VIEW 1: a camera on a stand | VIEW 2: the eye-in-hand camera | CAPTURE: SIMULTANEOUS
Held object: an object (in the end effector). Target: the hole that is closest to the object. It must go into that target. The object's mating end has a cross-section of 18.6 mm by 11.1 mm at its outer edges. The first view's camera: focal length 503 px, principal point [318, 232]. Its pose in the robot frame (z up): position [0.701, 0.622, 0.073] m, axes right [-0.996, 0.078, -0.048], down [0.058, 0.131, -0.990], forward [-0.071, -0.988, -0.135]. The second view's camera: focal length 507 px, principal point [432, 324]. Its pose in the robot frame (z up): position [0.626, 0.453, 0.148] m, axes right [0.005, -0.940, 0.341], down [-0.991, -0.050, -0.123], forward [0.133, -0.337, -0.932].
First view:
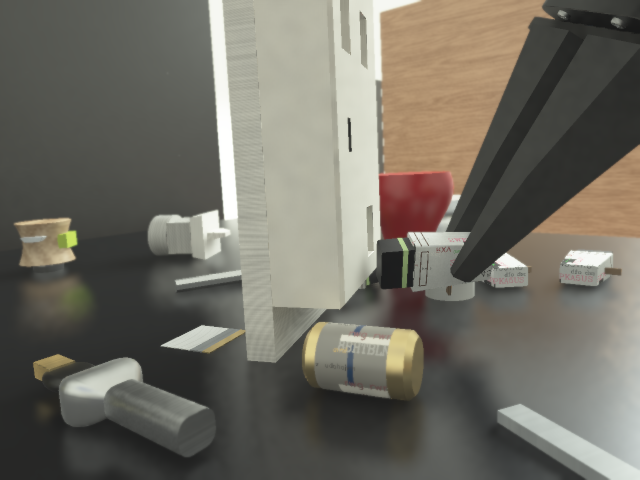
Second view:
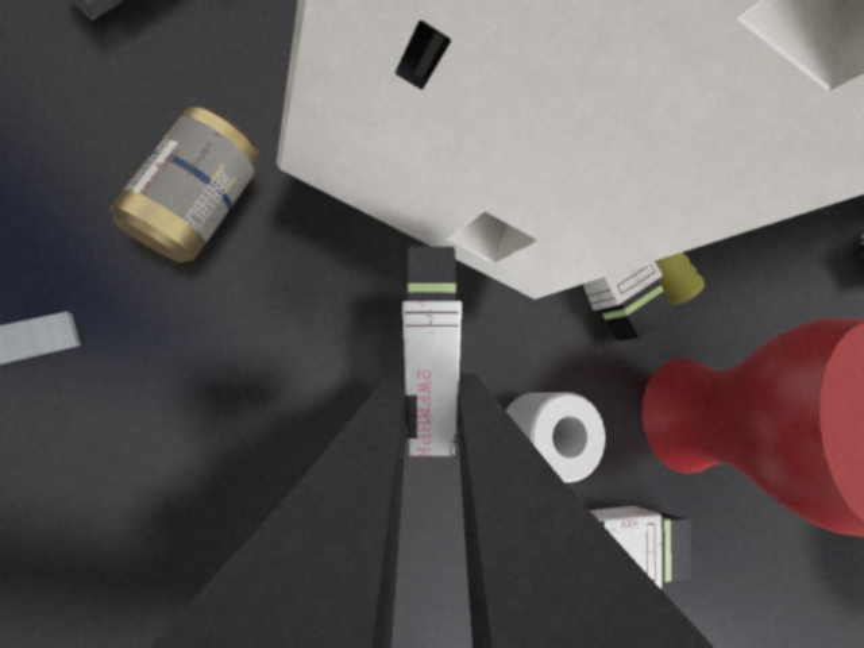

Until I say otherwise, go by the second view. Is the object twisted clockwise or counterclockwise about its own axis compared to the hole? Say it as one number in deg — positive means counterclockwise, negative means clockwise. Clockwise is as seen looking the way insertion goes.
20

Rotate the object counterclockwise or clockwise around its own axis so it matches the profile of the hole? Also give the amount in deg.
clockwise, 20 degrees

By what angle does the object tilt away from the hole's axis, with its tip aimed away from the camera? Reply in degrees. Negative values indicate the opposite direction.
-5

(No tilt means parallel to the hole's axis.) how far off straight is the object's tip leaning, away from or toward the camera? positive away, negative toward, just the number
-5°

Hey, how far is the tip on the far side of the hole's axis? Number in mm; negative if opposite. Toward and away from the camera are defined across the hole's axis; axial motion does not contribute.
11.2

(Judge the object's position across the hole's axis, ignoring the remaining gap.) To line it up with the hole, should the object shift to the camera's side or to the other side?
the camera's side

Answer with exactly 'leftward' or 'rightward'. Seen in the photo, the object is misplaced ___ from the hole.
leftward

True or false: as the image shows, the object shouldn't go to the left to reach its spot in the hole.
True

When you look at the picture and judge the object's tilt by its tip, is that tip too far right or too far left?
The tip is too far left.

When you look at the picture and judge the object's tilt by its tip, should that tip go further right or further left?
The tip should go further right.
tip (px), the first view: [378, 264]
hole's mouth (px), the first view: [370, 230]
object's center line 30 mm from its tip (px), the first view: [446, 259]
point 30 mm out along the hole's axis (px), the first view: [438, 229]
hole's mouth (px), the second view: [489, 239]
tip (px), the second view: [432, 256]
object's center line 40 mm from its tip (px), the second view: [432, 415]
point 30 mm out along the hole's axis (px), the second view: [446, 356]
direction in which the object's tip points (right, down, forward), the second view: [0.00, -0.99, 0.15]
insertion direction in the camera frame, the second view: [0.35, -0.91, 0.25]
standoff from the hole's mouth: 4.9 mm
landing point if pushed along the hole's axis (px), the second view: [438, 240]
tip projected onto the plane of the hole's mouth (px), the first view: [367, 264]
